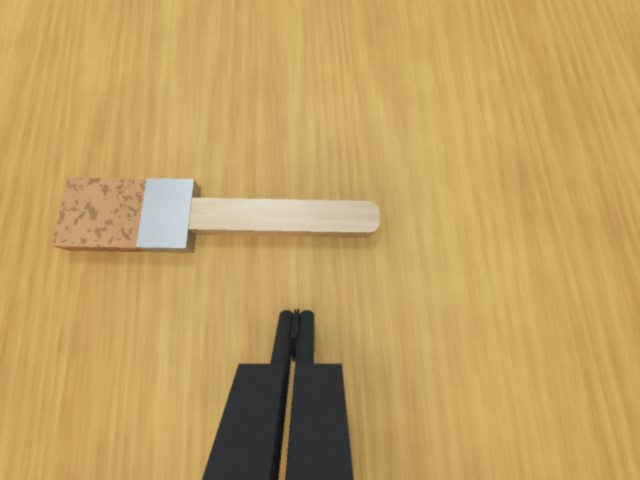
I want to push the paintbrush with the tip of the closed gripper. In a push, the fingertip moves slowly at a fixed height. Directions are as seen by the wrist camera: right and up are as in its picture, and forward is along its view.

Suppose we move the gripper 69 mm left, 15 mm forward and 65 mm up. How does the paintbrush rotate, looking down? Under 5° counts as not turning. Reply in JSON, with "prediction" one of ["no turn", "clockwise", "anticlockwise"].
{"prediction": "no turn"}

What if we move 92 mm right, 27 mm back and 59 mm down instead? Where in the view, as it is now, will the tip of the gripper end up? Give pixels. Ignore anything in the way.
(501, 467)
